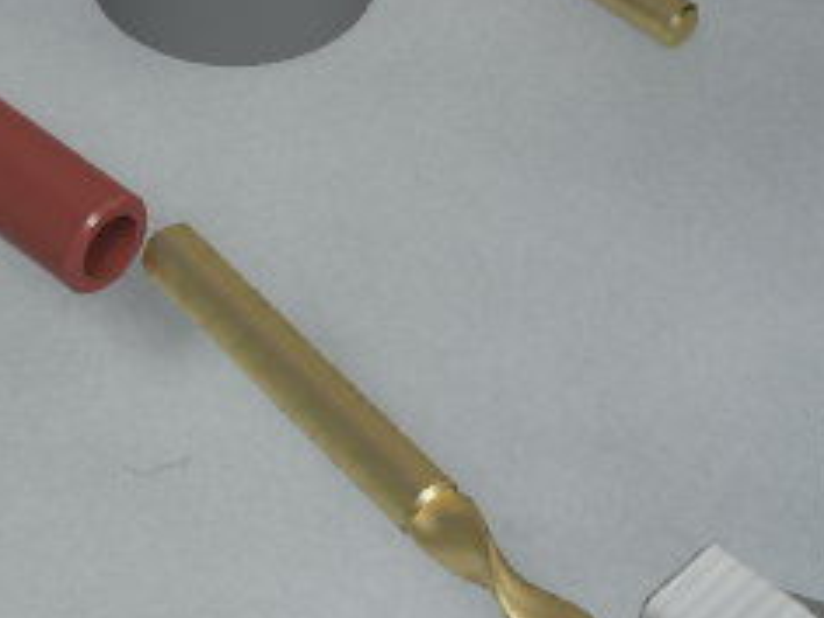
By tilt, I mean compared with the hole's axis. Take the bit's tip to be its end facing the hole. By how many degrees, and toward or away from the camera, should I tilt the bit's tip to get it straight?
5 degrees, toward the camera.

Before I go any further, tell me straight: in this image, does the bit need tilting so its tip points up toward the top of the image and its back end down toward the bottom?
No

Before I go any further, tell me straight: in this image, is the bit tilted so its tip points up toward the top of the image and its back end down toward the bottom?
Yes

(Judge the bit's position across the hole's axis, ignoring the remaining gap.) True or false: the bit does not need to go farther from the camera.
True

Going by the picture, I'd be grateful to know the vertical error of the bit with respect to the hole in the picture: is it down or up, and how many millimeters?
Up, 2.4 mm

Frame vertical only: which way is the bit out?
Toward the top

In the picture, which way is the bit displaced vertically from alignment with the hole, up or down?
Up
